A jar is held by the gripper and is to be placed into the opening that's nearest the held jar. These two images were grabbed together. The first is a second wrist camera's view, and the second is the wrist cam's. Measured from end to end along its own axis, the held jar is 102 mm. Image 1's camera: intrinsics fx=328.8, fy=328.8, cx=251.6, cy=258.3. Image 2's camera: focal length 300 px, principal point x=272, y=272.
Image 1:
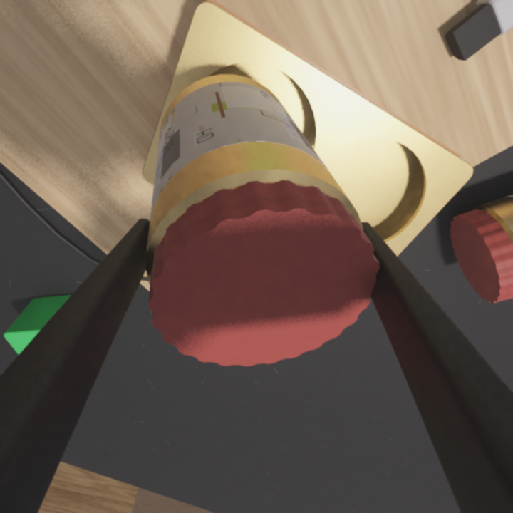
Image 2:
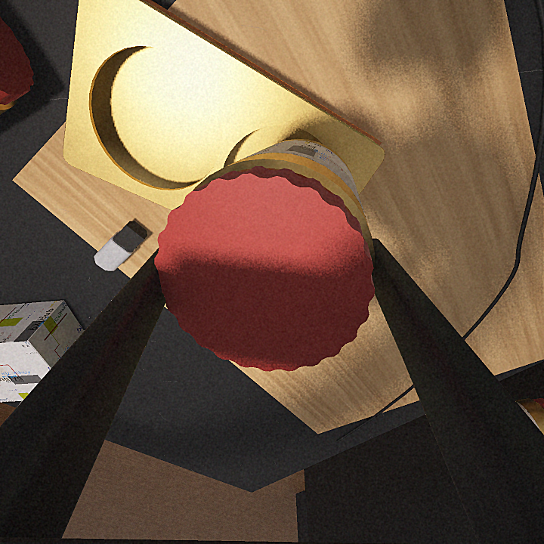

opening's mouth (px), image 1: x=249, y=139
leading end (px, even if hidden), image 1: x=227, y=146
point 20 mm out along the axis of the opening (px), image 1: x=248, y=151
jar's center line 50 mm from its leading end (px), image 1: x=241, y=200
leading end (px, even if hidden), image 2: x=297, y=200
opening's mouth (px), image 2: x=279, y=189
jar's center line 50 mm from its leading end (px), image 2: x=285, y=228
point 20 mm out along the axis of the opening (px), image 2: x=279, y=201
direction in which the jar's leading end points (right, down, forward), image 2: [0.18, -0.45, 0.87]
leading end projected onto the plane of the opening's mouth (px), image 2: x=296, y=190
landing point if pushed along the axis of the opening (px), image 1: x=229, y=137
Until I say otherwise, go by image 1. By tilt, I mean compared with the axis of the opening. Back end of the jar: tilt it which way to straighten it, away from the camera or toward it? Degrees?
Toward the camera, 6°
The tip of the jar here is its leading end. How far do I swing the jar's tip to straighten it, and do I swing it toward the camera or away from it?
6°, away from the camera
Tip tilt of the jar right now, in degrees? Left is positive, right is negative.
+11°
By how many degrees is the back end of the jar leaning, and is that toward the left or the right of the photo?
11°, toward the right.
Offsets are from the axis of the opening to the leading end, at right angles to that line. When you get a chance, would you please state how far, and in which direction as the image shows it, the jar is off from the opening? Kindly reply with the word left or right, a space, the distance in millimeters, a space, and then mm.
left 11 mm
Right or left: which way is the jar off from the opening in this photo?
It's off to the left.
